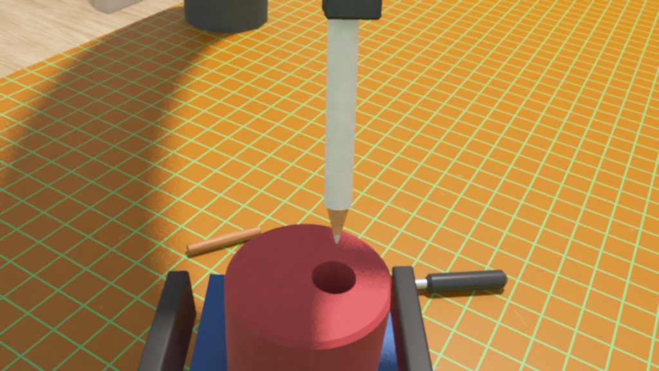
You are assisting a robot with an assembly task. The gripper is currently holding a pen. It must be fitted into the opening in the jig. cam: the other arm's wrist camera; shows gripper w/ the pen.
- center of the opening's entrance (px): (333, 277)
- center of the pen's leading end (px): (336, 242)
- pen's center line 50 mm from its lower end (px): (341, 76)
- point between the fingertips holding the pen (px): (350, 15)
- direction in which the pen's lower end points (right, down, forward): [-0.02, 0.92, 0.38]
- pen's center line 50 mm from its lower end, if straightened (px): (354, 95)
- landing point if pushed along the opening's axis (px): (335, 249)
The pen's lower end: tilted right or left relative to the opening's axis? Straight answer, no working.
right
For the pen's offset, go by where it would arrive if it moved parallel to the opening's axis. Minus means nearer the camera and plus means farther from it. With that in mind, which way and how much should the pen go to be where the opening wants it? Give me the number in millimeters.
-11.6 mm
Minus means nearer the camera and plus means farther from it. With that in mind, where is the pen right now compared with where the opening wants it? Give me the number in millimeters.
+11.6 mm
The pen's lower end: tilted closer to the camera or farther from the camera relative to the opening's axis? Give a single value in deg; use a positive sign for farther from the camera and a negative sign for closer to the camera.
-15
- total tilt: 15°
